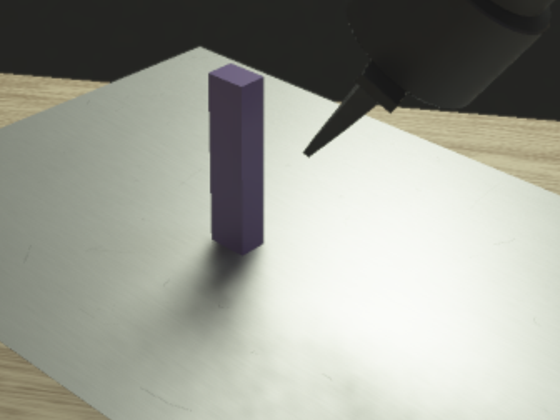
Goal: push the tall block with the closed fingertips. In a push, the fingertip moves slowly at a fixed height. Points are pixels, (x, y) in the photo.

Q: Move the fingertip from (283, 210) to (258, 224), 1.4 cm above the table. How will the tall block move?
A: It slides, and turns clockwise by about 25° (seen from above).
